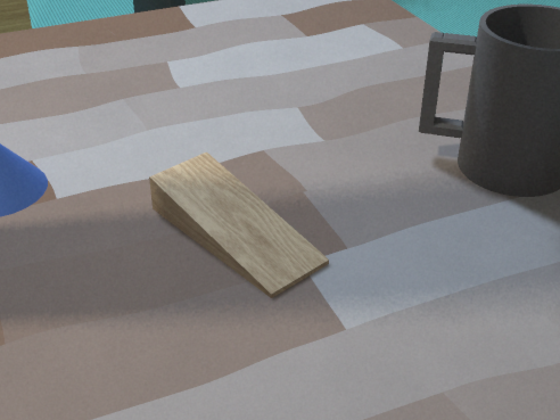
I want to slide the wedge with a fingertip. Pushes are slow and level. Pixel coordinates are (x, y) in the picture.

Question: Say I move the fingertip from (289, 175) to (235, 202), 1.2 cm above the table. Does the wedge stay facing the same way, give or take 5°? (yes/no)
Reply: yes

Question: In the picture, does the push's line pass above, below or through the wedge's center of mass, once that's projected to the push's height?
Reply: Through it
